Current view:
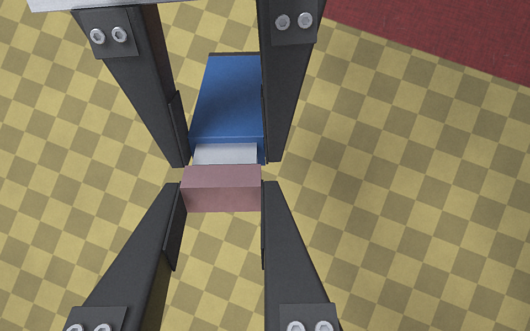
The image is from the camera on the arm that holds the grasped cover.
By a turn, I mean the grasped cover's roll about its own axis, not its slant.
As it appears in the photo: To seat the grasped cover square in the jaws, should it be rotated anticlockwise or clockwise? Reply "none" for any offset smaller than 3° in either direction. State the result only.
none
